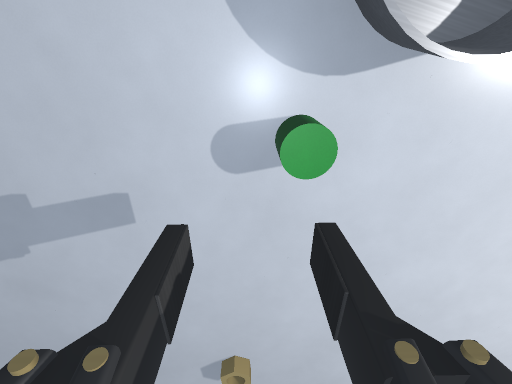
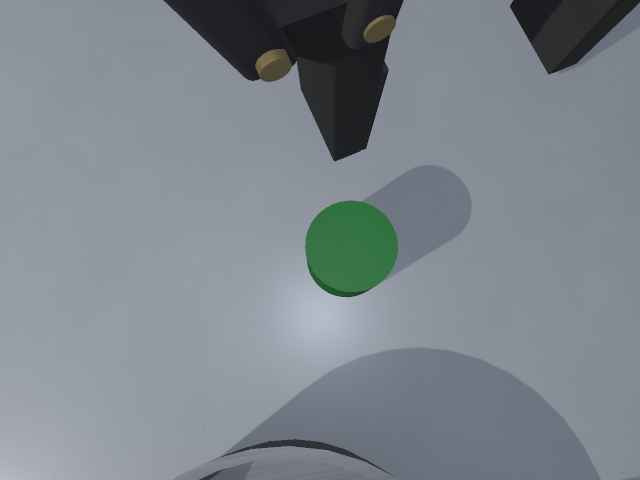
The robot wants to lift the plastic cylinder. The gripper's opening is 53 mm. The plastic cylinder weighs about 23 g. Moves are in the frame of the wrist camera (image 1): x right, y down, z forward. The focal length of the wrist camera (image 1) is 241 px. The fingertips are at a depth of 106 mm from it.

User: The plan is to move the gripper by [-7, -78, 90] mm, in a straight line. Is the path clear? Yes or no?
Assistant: No
